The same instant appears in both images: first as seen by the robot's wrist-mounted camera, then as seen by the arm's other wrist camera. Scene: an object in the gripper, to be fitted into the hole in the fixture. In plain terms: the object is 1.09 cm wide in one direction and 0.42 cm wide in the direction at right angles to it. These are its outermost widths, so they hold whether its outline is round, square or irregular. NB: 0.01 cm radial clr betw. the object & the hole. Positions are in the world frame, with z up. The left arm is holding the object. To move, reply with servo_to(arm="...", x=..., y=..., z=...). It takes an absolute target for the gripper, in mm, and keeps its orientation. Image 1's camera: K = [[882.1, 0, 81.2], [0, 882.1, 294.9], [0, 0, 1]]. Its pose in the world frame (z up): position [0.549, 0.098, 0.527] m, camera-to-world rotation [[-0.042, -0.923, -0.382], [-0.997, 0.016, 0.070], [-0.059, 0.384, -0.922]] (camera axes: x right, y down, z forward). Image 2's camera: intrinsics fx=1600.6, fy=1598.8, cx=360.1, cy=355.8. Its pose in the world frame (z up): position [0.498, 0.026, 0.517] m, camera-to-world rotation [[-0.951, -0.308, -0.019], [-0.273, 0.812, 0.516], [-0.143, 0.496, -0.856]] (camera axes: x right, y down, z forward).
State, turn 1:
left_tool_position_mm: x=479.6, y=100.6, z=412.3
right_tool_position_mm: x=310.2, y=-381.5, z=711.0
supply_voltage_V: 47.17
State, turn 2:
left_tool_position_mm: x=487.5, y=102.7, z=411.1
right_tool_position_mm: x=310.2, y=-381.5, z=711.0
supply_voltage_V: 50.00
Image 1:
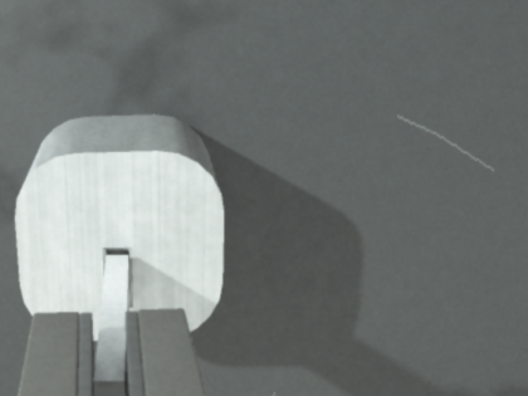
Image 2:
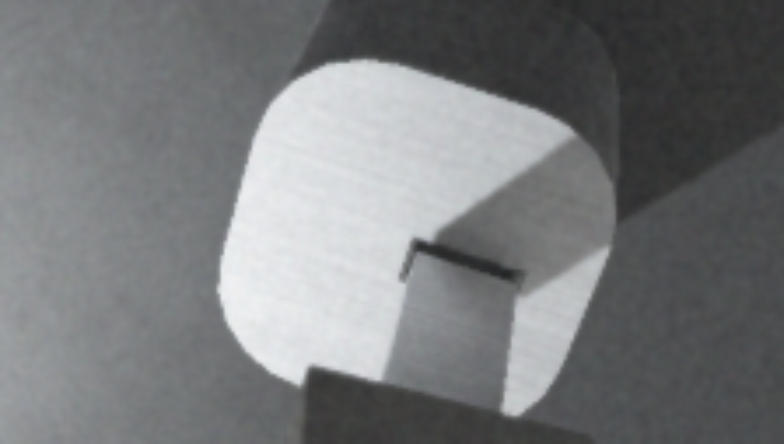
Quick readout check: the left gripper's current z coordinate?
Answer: 411.1 mm
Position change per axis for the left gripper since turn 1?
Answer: x=7.9, y=2.1, z=-1.2
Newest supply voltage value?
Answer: 50.00 V
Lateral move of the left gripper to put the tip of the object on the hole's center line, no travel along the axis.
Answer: servo_to(arm="left", x=487.6, y=102.7, z=411.1)
